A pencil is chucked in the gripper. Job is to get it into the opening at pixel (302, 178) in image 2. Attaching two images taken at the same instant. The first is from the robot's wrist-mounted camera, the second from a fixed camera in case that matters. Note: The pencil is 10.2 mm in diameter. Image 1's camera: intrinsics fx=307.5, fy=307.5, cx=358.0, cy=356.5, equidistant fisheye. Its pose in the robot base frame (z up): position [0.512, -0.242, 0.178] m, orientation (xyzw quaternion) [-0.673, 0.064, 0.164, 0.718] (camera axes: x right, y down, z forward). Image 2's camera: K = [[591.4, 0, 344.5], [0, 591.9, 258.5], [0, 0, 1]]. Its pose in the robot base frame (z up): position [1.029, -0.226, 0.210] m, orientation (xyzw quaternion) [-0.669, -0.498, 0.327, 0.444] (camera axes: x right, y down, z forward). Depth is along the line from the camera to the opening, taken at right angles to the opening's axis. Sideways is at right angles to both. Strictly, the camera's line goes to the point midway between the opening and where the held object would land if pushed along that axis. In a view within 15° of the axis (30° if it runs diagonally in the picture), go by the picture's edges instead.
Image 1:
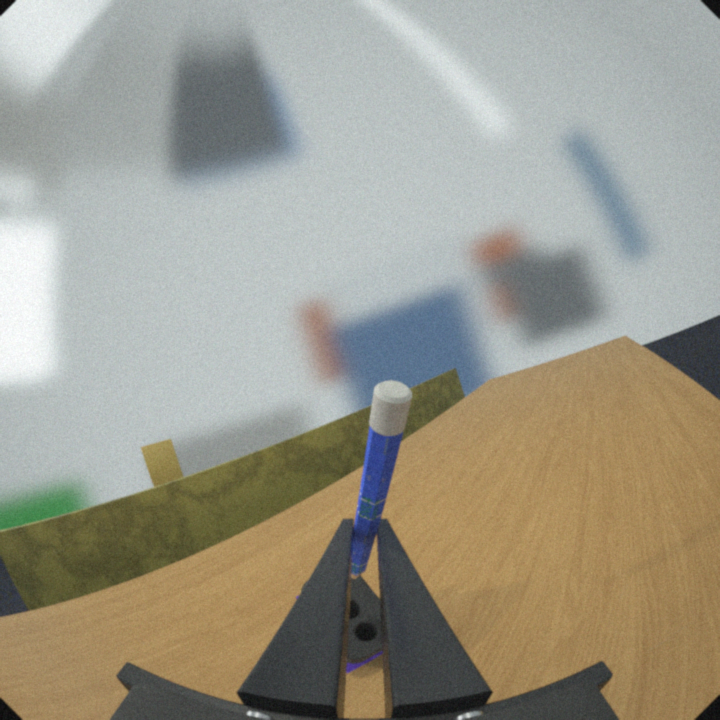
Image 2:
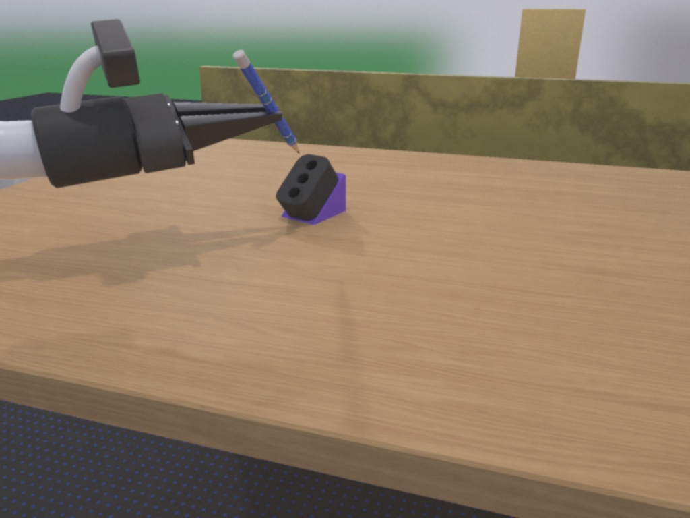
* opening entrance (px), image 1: (349, 609)
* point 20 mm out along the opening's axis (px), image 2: (294, 165)
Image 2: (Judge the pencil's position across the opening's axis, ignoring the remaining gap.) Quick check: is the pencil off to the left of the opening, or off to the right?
It's off to the right.
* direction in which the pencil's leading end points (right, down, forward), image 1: [-0.09, 0.88, 0.46]
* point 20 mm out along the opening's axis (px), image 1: (349, 601)
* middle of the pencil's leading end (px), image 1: (353, 579)
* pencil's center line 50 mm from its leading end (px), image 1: (362, 540)
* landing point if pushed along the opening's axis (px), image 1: (352, 595)
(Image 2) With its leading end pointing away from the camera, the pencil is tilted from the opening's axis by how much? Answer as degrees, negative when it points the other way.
3
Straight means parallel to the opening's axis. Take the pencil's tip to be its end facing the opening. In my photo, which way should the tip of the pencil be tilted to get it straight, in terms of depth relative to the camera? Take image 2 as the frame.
Toward the camera
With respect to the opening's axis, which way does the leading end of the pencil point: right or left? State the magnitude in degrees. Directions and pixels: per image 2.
0 degrees
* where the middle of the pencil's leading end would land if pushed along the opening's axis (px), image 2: (311, 173)
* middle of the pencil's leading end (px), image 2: (299, 153)
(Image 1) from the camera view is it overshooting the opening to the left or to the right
to the right
